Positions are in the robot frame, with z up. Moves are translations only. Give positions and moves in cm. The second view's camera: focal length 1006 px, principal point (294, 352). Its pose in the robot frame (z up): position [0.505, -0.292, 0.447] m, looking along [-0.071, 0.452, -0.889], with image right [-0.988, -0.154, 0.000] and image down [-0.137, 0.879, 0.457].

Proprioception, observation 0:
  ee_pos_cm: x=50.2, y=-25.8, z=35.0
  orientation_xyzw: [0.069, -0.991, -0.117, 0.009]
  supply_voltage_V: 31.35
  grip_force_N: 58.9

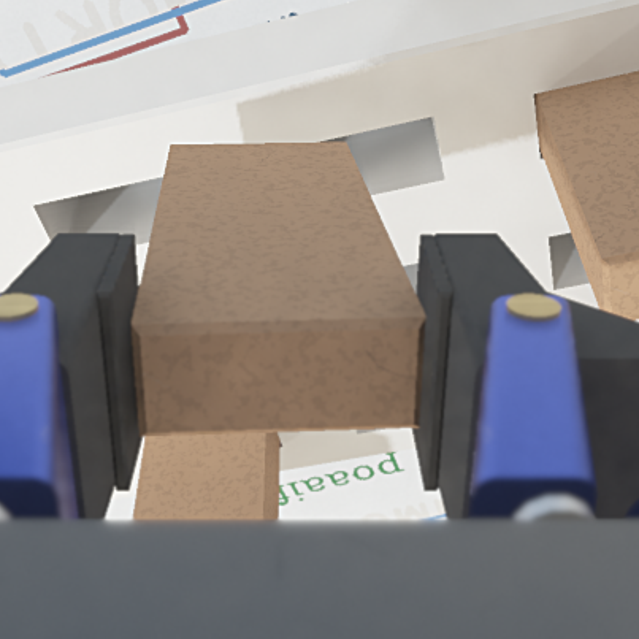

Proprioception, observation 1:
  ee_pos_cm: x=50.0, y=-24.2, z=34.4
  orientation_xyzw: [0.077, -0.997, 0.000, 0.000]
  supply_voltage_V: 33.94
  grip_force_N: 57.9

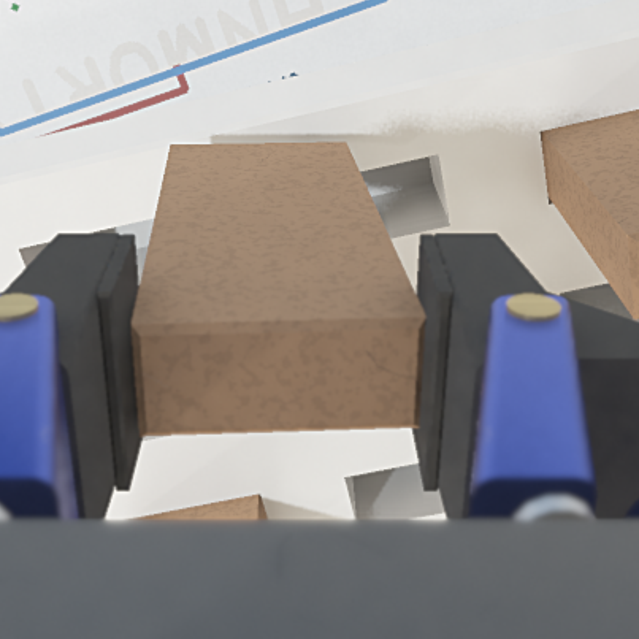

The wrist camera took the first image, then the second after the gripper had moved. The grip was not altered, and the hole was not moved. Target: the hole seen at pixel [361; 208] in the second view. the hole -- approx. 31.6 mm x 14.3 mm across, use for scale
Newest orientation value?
[0.077, -0.997, 0.000, 0.000]

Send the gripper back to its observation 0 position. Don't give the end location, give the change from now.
x=0.2, y=-1.6, z=0.6
